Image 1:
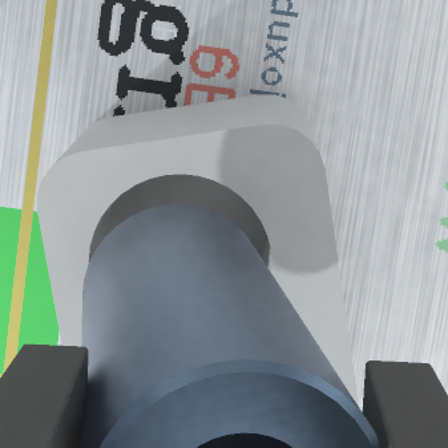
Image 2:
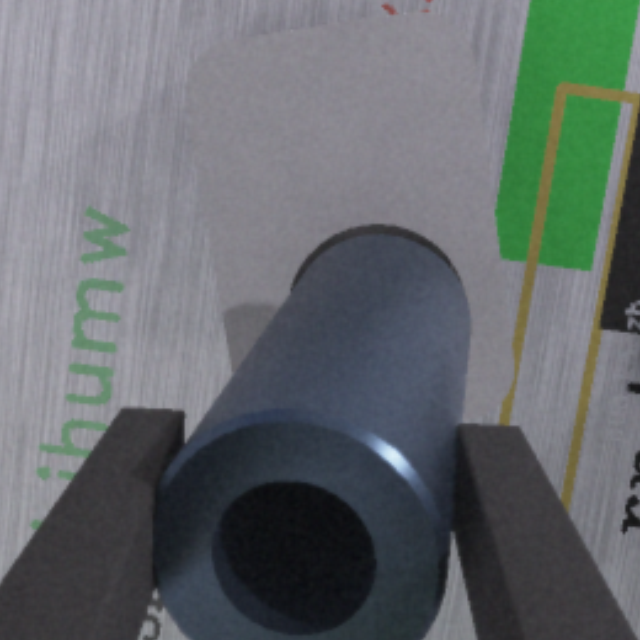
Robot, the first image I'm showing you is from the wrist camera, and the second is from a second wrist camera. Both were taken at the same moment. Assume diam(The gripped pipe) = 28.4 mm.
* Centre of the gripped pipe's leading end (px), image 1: (175, 294)
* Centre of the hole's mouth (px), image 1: (180, 263)
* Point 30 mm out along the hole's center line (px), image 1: (167, 323)
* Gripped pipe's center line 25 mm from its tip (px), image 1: (190, 345)
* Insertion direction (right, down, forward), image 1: [0.00, -0.16, 0.99]
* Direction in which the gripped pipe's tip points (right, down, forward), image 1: [-0.15, -0.13, 0.98]
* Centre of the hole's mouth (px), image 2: (377, 312)
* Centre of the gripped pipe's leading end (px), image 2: (380, 322)
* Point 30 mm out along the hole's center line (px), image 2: (384, 367)
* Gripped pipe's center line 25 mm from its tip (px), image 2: (359, 377)
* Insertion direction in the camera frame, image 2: [0.00, -0.16, 0.99]
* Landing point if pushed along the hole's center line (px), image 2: (377, 303)
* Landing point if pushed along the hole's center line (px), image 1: (180, 272)

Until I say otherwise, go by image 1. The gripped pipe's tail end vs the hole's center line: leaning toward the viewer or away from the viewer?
Toward

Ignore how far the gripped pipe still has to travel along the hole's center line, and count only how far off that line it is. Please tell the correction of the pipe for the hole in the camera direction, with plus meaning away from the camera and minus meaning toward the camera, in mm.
-2 mm

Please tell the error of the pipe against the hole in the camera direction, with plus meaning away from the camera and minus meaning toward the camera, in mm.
+2 mm

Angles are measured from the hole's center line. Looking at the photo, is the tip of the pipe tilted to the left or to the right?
To the left.

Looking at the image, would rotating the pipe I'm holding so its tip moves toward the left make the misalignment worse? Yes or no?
Yes

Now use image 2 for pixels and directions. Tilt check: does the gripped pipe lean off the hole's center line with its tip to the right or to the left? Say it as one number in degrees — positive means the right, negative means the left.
8

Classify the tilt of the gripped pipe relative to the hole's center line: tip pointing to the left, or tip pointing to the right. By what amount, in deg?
8° right
